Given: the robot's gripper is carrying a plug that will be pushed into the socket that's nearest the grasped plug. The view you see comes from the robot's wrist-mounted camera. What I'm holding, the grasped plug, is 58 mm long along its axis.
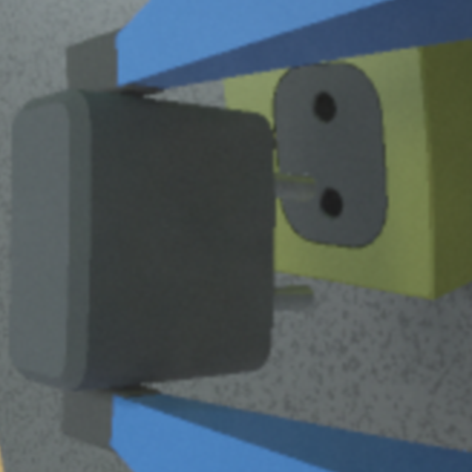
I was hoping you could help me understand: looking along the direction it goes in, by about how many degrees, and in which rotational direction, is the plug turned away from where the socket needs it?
5° counterclockwise

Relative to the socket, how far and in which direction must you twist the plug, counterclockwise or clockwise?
Twist it 5° clockwise.

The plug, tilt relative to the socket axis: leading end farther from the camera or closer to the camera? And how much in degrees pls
Farther, 2°

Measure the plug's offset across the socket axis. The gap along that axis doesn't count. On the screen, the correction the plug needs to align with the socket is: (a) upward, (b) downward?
(a) upward

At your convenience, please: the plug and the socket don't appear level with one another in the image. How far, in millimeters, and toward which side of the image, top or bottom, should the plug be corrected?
Toward the top, 14.6 mm

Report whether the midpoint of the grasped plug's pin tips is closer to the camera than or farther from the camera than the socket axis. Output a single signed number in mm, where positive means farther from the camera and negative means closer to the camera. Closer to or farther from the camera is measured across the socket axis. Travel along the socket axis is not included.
-8.1

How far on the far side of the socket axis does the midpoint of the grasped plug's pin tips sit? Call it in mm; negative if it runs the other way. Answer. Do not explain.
-8.1

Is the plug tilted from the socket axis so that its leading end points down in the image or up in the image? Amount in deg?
Down, 11°

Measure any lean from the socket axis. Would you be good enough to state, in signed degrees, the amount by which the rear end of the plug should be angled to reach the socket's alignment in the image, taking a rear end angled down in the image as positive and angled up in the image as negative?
+11°

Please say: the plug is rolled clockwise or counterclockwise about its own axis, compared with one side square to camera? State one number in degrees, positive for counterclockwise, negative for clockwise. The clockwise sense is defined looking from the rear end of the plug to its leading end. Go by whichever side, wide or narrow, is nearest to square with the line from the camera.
0
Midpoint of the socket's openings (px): x=328, y=155
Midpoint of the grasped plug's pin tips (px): x=308, y=242
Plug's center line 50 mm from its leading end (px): x=82, y=240
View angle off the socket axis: 39°
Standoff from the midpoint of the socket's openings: 21.5 mm
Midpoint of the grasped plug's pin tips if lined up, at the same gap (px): x=258, y=170
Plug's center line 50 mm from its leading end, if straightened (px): x=84, y=307
